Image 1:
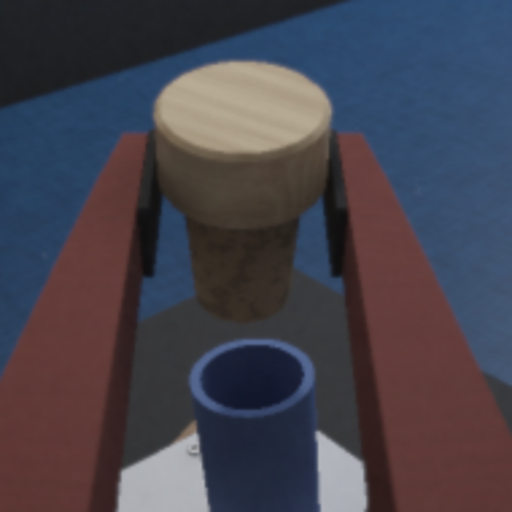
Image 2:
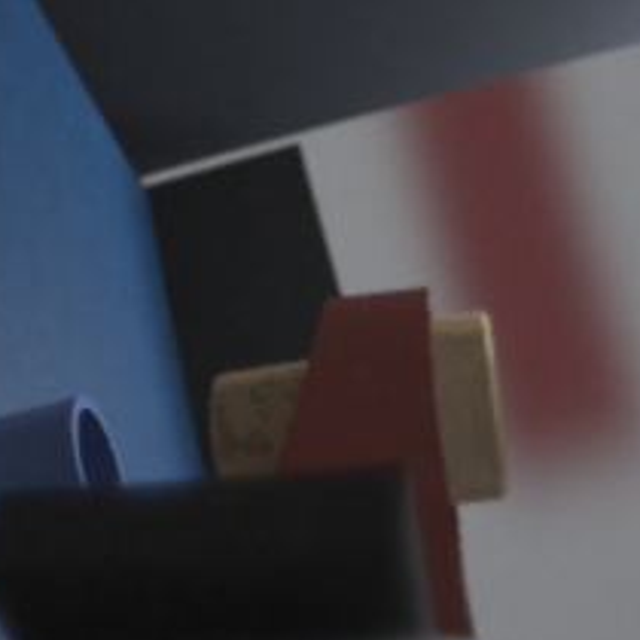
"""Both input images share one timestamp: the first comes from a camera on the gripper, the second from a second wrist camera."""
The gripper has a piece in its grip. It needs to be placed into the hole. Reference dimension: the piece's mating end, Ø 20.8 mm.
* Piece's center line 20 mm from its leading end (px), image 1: (242, 209)
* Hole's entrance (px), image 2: (102, 471)
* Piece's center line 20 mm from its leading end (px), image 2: (351, 420)
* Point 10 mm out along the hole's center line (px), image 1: (248, 337)
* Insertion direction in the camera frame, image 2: [-0.96, 0.27, -0.07]
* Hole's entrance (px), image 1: (251, 376)
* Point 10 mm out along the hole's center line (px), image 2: (161, 456)
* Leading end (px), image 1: (242, 288)

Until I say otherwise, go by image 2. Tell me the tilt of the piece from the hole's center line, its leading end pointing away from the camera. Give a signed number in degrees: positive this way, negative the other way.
+6
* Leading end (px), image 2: (226, 432)
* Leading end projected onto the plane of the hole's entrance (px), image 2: (102, 464)
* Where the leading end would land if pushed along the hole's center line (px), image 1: (250, 371)

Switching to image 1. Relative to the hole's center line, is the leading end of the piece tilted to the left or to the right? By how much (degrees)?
4° left

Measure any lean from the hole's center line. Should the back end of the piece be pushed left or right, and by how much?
Left, 4°
